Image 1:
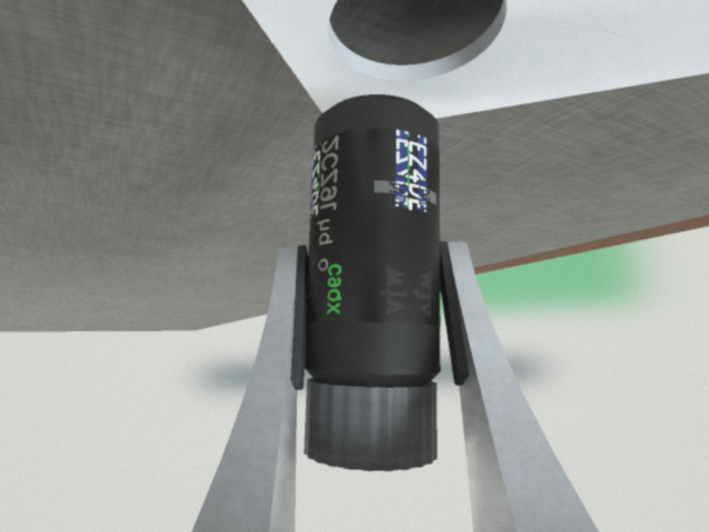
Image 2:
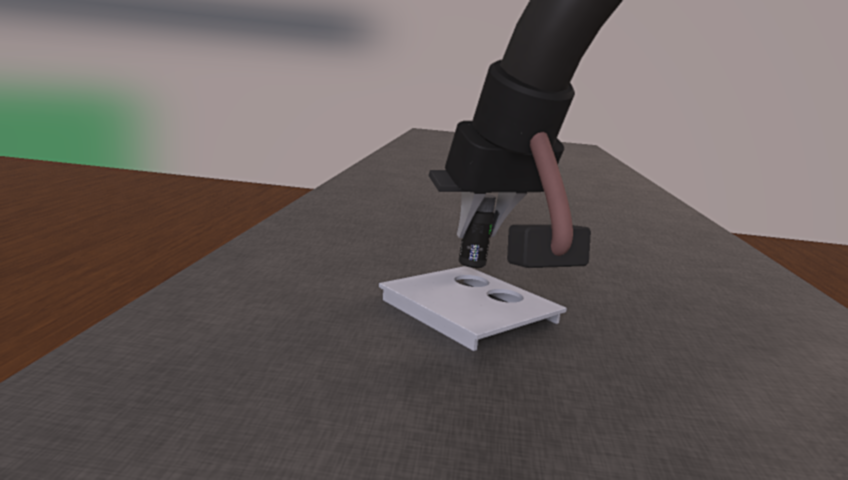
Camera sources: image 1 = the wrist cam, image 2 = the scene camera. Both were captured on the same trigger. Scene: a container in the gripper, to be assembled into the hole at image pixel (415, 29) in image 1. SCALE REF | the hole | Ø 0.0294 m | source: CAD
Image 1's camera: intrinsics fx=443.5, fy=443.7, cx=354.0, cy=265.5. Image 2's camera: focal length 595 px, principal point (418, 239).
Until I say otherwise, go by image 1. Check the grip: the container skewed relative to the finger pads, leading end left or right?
Right

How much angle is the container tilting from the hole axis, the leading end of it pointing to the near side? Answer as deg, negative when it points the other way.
+1

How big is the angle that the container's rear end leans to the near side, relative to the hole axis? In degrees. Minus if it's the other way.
-1

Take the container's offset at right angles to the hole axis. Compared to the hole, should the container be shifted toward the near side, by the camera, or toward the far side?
Toward the near side, 12.8 mm.

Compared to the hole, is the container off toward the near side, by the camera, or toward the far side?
Toward the far side, 12.8 mm.

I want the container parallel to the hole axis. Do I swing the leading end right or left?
Left

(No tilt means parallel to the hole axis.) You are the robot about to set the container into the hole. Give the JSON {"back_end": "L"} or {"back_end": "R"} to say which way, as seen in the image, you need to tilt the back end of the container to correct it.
{"back_end": "R"}
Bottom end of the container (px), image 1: (376, 122)
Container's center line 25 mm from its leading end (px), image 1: (374, 247)
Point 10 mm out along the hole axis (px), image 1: (418, 83)
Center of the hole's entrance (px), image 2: (471, 280)
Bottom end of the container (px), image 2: (471, 264)
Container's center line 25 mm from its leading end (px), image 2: (476, 236)
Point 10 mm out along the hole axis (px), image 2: (473, 269)
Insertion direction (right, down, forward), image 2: [-0.08, 0.96, 0.27]
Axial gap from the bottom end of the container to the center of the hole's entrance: 9.4 mm
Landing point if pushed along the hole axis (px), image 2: (470, 275)
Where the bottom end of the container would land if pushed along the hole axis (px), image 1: (374, 78)
